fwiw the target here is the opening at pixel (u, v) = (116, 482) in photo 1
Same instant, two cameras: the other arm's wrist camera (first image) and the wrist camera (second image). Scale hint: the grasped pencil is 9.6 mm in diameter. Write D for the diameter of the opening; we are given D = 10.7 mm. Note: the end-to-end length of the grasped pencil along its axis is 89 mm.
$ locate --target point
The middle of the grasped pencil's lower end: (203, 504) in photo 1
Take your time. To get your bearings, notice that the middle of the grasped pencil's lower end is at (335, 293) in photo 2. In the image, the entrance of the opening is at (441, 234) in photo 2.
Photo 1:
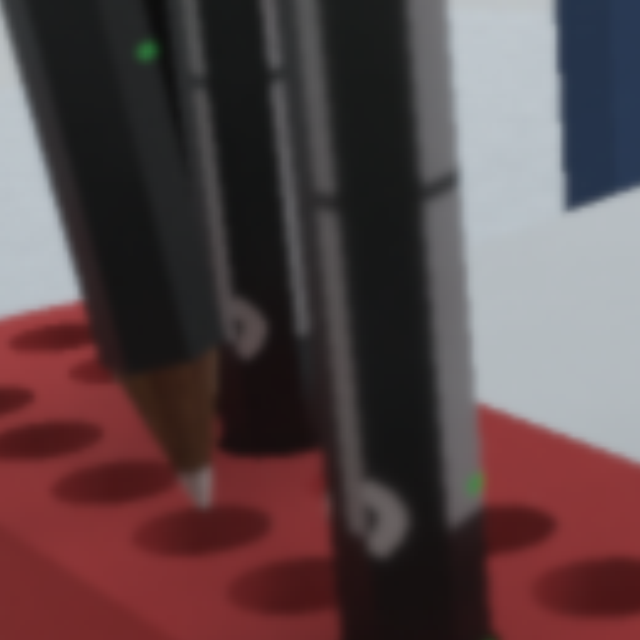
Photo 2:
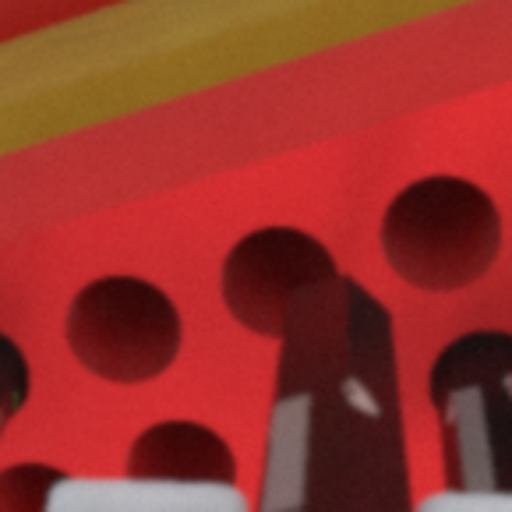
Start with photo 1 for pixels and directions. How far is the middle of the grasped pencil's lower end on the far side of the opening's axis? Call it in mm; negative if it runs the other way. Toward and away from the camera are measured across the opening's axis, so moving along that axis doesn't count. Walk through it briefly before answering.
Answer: Photo 1: leading end at (203, 504), opening at (116, 482)
Photo 2: leading end at (335, 293), opening at (441, 234)
Let g be the gap along the axis, d the offset away from photo 1's camera, and s the offset to the right in photo 1
s ≈ 6.4 mm
In photo 1 it looks -2.5 mm out along the axis: 0.95 g + 0.31 d - 0.01 s = -2.5
In photo 2 it looks -10.0 mm across the axis (right is positive): 0.97 d - 0.26 s = -10.0
Solving: g = 0.2 mm, d = -8.6 mm
Answer: -8.6

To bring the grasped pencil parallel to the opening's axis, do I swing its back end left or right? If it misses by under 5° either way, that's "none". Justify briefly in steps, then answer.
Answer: Leading end at (203, 504)
30 mm back along its center line: (98, 107)
If it were straight, that would be at (149, 97)
The difference has a component of 52.6 px left
At about 14.38 px/mm, that's 52.6 / 14.38 = 3.7 mm
Its back end leans asin(3.7 / 30) = 7° that way, so its leading end points right
Answer: right

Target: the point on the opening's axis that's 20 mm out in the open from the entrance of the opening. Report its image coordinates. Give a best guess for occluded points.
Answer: (79, 229)

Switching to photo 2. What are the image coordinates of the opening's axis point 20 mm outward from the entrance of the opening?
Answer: (452, 318)

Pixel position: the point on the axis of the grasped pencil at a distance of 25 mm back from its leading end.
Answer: (333, 373)

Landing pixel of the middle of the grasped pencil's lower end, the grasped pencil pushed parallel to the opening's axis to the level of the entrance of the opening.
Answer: (335, 292)

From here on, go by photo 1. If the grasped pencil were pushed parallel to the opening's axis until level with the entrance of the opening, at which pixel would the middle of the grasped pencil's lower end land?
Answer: (203, 507)

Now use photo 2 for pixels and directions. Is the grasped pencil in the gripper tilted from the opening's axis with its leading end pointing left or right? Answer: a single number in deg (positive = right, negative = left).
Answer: -1
